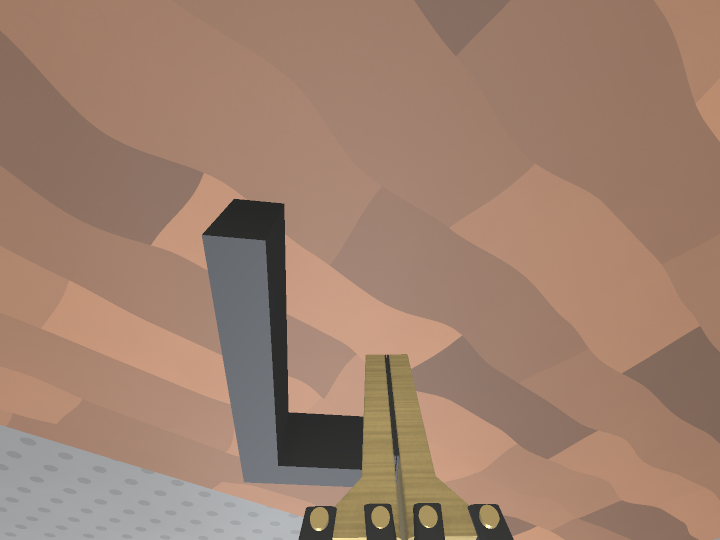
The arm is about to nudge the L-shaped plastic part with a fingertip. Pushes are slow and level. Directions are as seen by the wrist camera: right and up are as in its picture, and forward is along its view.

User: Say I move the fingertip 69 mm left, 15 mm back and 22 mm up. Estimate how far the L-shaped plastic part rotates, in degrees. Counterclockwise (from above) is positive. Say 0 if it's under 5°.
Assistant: 24

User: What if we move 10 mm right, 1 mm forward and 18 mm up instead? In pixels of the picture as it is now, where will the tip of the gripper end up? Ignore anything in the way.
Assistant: (408, 327)

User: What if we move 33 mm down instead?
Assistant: (385, 453)

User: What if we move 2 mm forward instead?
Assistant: (385, 371)
